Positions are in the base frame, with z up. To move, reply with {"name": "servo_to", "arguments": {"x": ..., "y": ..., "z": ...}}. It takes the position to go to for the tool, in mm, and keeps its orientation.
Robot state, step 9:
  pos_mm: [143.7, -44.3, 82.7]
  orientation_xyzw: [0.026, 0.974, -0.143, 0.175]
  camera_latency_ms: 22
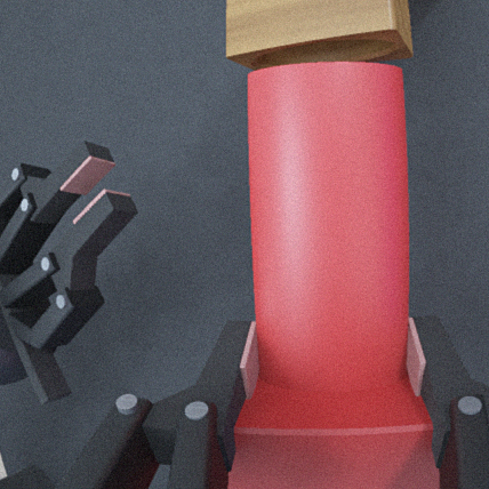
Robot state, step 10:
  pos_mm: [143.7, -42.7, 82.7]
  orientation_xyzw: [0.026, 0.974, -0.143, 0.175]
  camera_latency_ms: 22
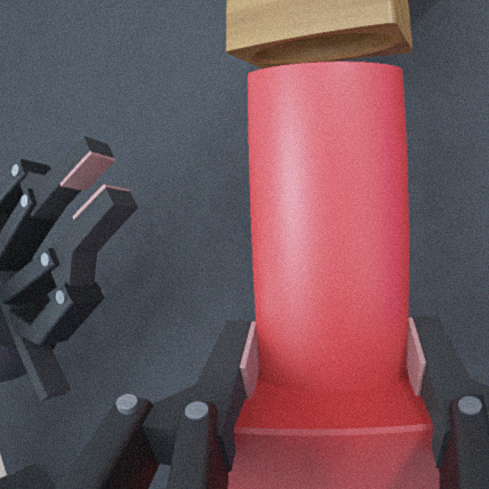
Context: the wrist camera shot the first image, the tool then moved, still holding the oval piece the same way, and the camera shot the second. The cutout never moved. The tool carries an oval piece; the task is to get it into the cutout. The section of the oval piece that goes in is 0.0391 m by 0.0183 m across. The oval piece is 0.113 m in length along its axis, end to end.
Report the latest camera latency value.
22 ms
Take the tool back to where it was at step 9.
{"name": "servo_to", "arguments": {"x": 143.7, "y": -44.3, "z": 82.7}}
